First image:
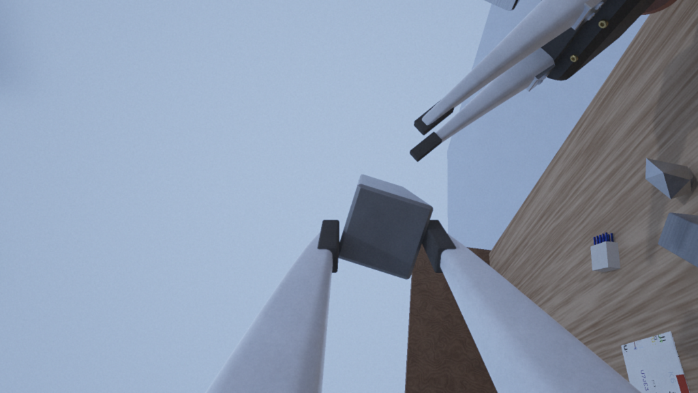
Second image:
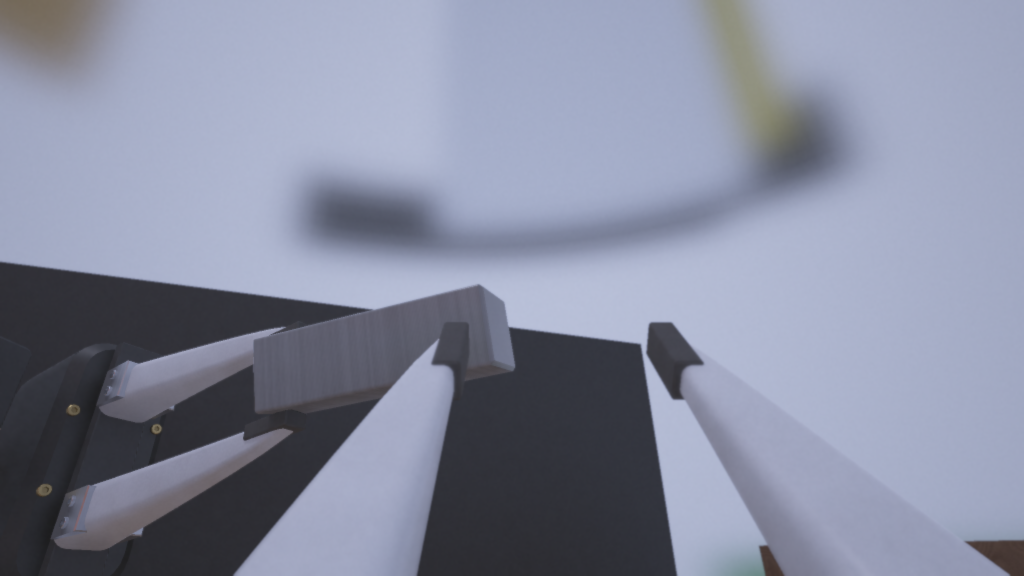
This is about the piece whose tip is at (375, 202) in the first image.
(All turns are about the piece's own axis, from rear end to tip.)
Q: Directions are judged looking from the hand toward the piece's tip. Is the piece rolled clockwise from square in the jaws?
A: yes
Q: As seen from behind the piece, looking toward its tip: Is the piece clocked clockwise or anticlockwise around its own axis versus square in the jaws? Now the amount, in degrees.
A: clockwise, 17°
